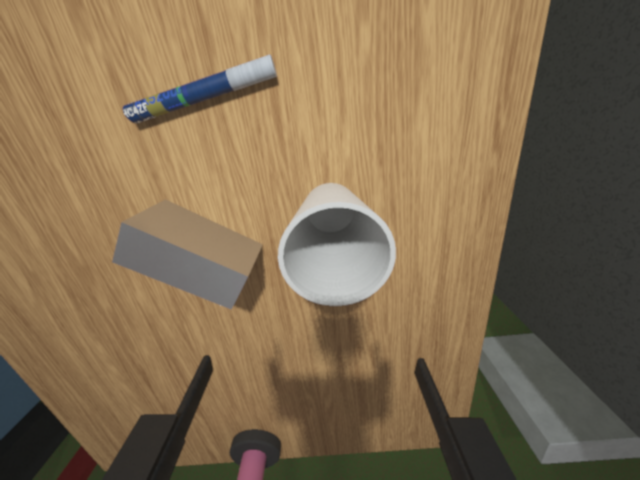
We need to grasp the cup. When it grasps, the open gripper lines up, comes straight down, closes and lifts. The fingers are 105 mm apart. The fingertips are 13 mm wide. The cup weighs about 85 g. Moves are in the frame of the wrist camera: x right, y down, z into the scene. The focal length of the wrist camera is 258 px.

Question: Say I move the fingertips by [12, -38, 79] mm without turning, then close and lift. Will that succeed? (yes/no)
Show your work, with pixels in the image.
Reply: Open fingertips: [267, 270] and [393, 272]
Their height above the table: 90 mm
Way in: clear.
The fingers overlap it by 22 mm from their tips.
Width at the pads: 72 mm
Once gripped, the pads press on it about 15° from head-on.
Weight: about 85 g
Center of mass: [332, 227], 24 mm horizontally from the middle of where it's gripped
The pads can hold that.
Answer: yes

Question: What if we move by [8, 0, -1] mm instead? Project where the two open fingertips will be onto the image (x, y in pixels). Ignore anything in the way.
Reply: [228, 363] and [431, 365]

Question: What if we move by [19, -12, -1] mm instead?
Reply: [249, 339] and [451, 342]

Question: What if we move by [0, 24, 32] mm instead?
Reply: [233, 375] and [396, 377]

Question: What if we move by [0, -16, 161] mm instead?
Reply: [271, 281] and [363, 283]
